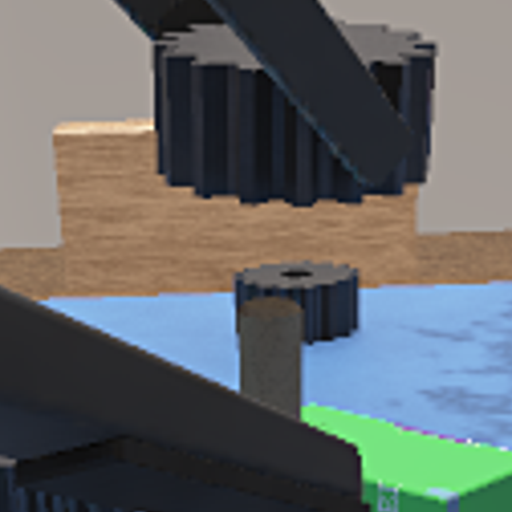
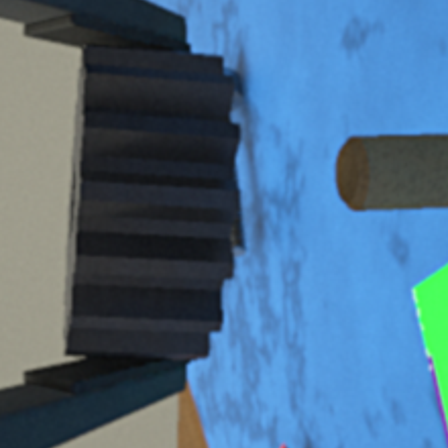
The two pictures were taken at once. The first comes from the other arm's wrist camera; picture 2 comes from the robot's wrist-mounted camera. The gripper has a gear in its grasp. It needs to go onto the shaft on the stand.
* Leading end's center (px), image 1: [292, 171]
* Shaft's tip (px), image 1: [269, 303]
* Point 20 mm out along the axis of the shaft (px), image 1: [266, 181]
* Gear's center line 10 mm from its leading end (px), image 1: [293, 108]
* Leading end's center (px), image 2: [202, 207]
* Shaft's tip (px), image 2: [345, 173]
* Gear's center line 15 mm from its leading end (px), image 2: [106, 201]
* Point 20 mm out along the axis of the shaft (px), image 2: [214, 177]
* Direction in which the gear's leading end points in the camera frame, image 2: [0.99, 0.06, 0.12]
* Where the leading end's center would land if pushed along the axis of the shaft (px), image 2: [330, 203]
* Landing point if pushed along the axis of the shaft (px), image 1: [295, 293]

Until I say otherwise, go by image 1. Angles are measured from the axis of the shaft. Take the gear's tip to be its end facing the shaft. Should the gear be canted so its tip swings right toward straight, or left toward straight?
Right

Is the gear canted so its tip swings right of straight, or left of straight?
Left

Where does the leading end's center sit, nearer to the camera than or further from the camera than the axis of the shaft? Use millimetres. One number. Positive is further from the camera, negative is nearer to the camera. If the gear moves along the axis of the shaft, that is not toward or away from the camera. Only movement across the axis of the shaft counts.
7

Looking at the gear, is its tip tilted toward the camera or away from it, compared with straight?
away

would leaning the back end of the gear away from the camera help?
yes

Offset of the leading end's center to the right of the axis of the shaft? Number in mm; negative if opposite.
5

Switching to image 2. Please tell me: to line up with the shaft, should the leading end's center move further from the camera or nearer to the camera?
Nearer

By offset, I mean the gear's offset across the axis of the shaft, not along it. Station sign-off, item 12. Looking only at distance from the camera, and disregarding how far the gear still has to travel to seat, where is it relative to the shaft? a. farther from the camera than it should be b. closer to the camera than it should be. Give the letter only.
a

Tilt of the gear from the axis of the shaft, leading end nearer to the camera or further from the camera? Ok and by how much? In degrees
0°
